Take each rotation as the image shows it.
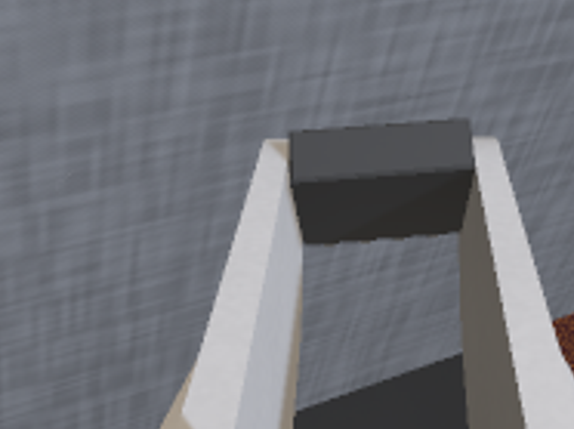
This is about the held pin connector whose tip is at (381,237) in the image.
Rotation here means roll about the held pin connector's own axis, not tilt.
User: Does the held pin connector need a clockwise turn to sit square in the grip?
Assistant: Yes

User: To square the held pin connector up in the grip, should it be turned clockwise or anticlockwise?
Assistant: Clockwise
